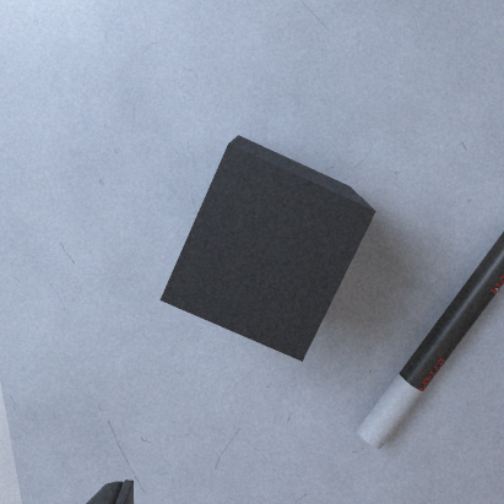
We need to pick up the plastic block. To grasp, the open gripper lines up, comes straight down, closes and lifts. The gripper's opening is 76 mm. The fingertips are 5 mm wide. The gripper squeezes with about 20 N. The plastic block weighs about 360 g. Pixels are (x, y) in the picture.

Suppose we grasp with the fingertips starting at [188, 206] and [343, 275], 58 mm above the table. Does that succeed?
Yes
